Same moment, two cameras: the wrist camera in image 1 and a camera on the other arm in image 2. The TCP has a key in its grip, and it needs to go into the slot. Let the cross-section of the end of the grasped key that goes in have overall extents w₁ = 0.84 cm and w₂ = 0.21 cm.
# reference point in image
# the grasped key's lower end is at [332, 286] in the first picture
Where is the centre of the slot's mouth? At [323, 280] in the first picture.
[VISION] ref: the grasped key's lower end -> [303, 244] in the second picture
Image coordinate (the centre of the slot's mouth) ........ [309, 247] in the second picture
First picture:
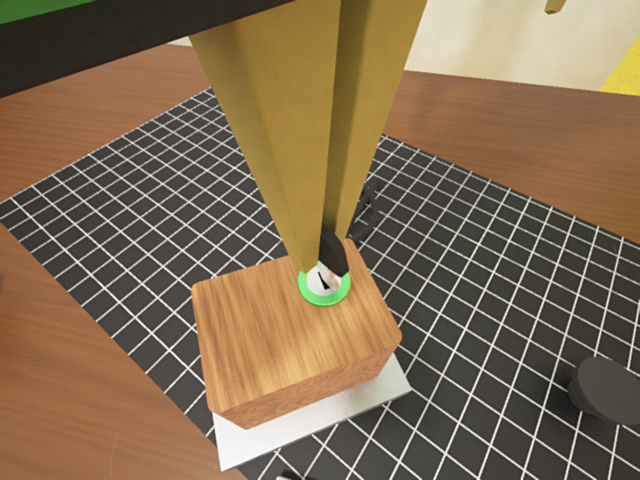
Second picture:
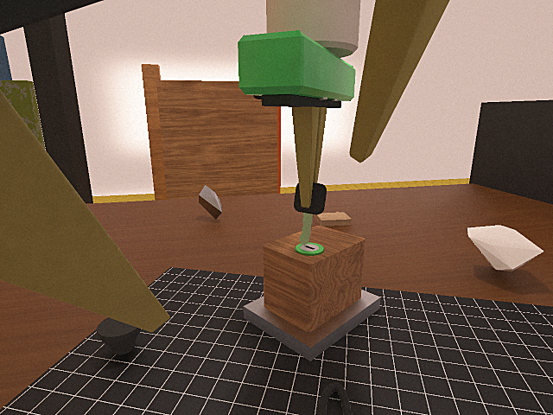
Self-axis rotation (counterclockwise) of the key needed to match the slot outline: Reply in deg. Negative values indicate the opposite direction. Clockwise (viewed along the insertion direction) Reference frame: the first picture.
-23

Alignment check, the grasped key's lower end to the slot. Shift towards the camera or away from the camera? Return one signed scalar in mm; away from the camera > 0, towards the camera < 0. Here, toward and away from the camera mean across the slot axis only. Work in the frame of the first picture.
3

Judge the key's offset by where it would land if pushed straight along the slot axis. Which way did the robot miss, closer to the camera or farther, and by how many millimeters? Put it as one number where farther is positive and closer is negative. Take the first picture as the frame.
-3 mm

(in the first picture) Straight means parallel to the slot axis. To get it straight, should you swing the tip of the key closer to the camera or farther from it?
closer

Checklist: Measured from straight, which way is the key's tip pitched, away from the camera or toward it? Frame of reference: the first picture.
The tip is pitched 6° away from the camera.

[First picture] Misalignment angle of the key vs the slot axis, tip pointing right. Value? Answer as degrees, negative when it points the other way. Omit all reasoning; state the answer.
10

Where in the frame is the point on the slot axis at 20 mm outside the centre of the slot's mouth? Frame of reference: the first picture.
[324, 253]

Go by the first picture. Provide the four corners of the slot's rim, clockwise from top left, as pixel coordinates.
[317, 272], [323, 270], [331, 288], [324, 290]

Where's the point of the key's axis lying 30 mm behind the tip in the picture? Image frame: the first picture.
[319, 251]

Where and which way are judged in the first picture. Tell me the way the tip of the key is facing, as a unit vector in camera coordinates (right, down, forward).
[0.17, 0.50, 0.85]

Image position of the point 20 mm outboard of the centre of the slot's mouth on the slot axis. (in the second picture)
[310, 223]

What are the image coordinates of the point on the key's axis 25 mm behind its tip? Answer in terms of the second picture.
[307, 213]

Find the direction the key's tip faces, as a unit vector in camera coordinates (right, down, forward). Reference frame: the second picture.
[-0.13, 0.99, 0.11]

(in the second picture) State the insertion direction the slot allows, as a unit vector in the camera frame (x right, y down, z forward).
[0.00, 0.96, 0.27]

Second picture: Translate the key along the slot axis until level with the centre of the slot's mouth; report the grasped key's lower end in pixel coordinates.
[303, 246]

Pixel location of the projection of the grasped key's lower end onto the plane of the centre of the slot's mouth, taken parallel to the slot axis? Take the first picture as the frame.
[332, 287]
